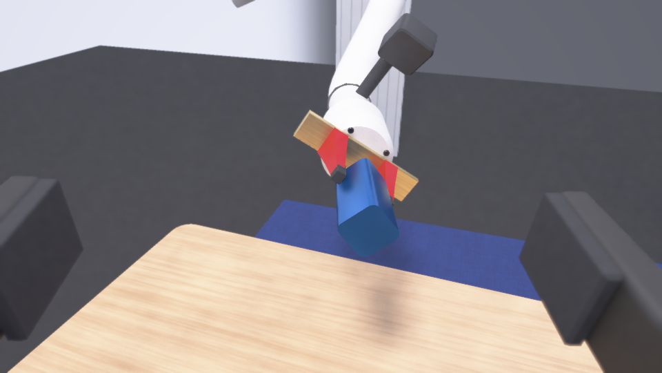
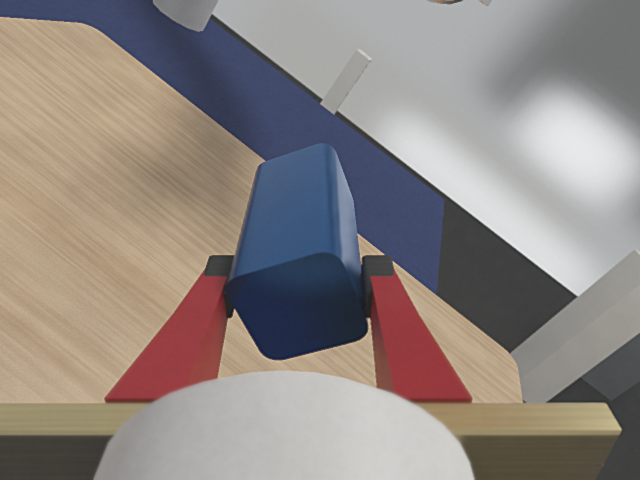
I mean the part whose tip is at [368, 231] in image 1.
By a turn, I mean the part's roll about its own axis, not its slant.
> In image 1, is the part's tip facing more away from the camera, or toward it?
toward
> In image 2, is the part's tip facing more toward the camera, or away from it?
away
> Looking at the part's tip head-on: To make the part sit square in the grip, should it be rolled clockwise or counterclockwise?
counterclockwise
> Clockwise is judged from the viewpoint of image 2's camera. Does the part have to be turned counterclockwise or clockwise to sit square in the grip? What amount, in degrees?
clockwise, 20°
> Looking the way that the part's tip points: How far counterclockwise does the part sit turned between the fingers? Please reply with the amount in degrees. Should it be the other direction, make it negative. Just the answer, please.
20
